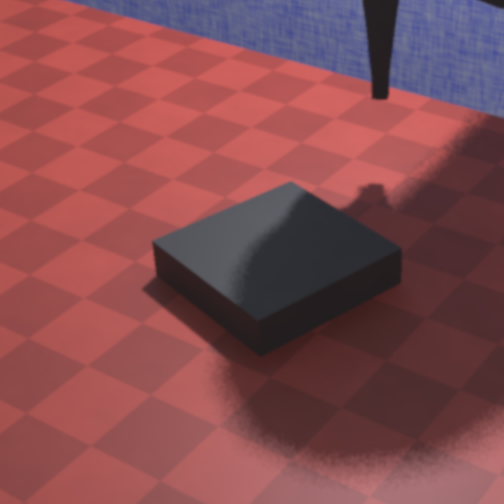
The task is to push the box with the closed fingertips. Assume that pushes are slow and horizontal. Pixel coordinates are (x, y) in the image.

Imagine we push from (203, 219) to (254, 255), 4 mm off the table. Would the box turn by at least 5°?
No
